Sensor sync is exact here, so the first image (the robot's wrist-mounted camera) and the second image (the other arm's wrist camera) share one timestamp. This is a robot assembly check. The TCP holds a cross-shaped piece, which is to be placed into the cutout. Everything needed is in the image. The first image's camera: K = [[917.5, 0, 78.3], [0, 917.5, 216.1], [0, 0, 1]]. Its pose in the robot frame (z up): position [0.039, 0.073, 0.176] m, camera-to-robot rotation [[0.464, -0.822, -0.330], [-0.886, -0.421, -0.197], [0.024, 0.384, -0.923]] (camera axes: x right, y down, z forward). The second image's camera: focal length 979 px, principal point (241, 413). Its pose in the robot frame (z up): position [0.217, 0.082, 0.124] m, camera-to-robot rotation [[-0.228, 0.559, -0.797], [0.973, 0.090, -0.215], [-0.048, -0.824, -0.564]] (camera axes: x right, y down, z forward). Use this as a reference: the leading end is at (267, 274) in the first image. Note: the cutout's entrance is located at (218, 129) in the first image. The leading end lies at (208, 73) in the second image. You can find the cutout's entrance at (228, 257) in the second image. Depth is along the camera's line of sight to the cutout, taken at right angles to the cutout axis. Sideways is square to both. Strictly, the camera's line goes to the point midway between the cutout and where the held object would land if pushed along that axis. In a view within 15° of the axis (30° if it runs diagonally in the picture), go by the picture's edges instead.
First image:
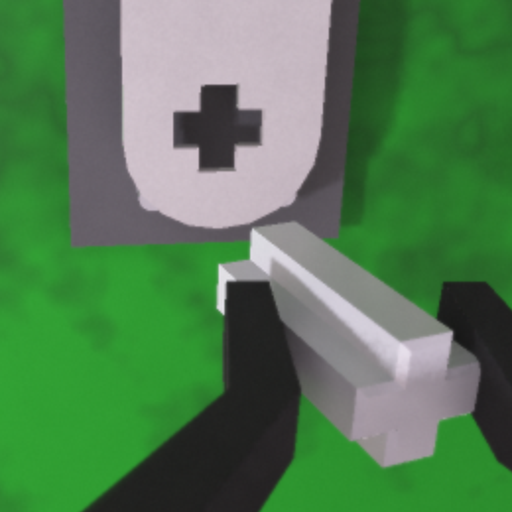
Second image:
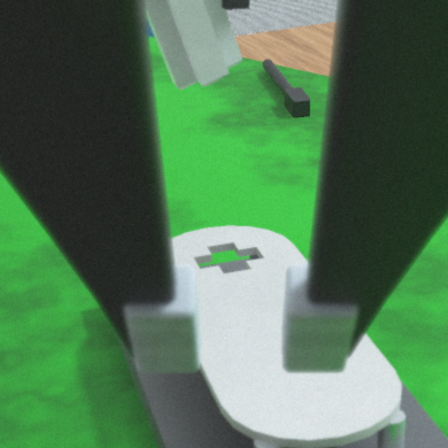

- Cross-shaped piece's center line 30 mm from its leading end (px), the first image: (404, 390)
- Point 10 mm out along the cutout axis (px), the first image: (228, 147)
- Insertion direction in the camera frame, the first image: [-0.02, -0.38, 0.92]
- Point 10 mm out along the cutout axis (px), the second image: (226, 218)
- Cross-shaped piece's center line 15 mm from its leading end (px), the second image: (183, 7)
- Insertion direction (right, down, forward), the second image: [0.05, 0.82, 0.56]
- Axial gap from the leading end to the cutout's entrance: 41 mm
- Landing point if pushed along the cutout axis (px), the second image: (219, 244)
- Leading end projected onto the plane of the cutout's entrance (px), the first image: (217, 172)
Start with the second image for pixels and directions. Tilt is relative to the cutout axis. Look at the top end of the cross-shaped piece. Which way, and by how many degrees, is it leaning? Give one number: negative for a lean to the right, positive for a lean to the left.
+17°
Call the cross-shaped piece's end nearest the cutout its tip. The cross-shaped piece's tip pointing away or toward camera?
away
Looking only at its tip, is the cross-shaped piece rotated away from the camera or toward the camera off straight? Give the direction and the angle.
Away from the camera, 4°
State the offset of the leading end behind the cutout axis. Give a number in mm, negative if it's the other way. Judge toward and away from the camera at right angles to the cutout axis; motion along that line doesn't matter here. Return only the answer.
8
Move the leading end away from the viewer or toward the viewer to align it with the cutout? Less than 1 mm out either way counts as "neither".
Toward
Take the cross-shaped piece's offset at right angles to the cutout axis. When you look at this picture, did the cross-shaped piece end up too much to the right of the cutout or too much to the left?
left
